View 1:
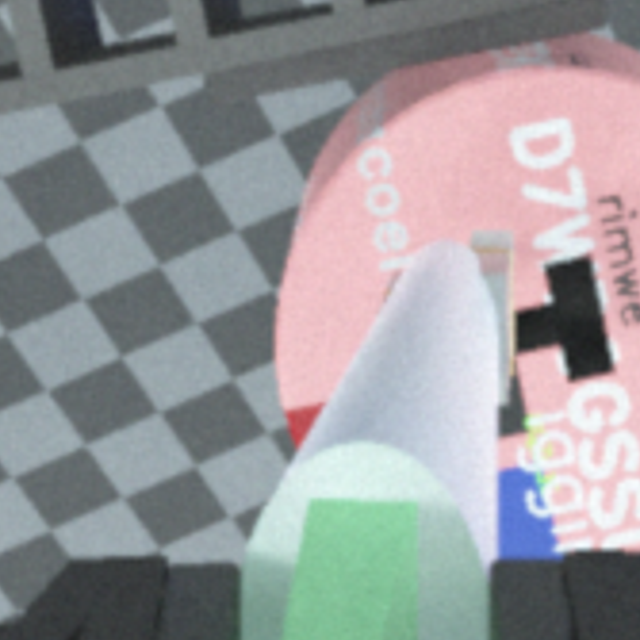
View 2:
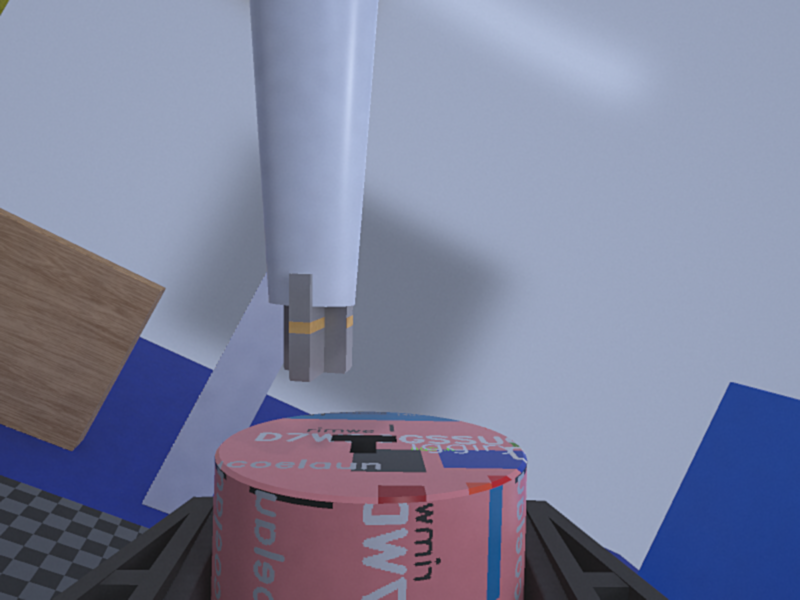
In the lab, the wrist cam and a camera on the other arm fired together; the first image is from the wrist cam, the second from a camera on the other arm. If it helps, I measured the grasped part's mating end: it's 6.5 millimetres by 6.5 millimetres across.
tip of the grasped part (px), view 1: (453, 288)
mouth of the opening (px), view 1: (544, 326)
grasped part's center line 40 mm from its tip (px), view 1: (383, 572)
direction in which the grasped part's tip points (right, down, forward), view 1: [0.04, -0.02, 1.00]
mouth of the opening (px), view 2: (363, 443)
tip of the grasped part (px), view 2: (311, 374)
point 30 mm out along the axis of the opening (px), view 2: (371, 161)
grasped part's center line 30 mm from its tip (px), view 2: (313, 55)
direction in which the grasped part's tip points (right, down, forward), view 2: [-0.02, 1.00, 0.10]
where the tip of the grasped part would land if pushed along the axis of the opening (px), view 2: (308, 455)
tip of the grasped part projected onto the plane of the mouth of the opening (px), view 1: (450, 255)
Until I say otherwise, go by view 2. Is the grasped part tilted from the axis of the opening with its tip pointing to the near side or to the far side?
far side
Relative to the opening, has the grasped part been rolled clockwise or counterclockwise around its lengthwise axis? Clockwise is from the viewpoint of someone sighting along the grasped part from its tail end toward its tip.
clockwise
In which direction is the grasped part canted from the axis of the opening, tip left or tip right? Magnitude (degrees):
right, 1 degree
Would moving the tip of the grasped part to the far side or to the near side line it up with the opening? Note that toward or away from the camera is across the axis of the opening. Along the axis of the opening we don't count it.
far side
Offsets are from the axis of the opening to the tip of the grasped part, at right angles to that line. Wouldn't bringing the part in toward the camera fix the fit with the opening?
No
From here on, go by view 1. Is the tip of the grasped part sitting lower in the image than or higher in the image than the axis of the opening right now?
higher
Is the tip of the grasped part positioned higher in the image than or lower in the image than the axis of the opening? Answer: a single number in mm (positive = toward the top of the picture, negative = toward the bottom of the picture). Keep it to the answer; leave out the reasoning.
4.2
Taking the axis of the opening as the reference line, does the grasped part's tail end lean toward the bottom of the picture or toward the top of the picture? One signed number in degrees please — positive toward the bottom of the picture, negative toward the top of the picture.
1
